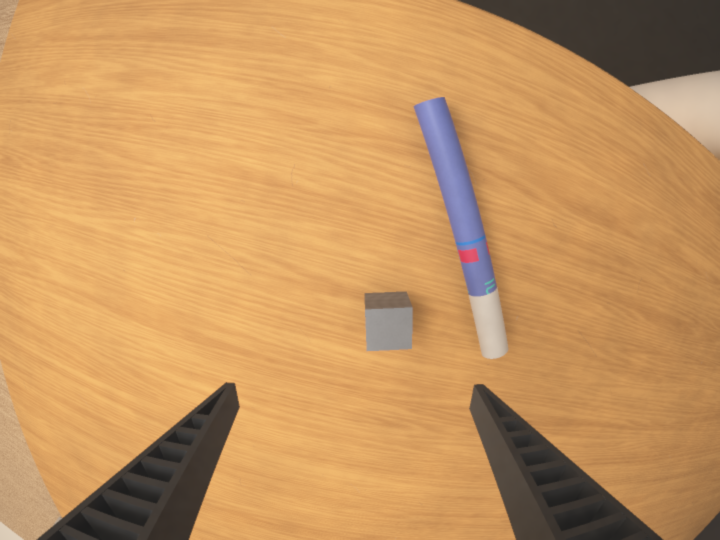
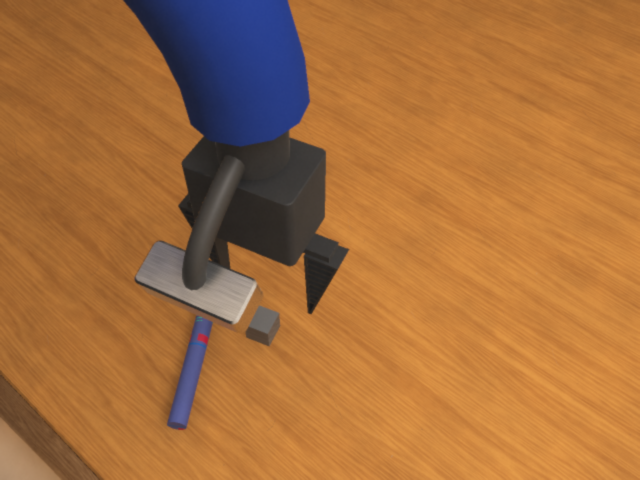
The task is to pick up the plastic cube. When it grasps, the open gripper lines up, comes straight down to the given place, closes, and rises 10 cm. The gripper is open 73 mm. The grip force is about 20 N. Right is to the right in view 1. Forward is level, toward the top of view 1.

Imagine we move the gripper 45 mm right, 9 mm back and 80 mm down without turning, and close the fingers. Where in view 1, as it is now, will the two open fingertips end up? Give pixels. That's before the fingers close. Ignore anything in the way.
[372, 319] and [505, 317]

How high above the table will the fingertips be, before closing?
13 mm

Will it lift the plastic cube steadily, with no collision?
No.
